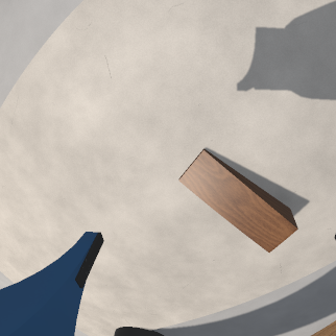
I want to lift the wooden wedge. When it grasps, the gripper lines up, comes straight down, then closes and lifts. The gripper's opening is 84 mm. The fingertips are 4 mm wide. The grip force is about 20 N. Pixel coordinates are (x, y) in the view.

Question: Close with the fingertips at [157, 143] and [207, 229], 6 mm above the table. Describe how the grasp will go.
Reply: The fingers miss it, and close on air.
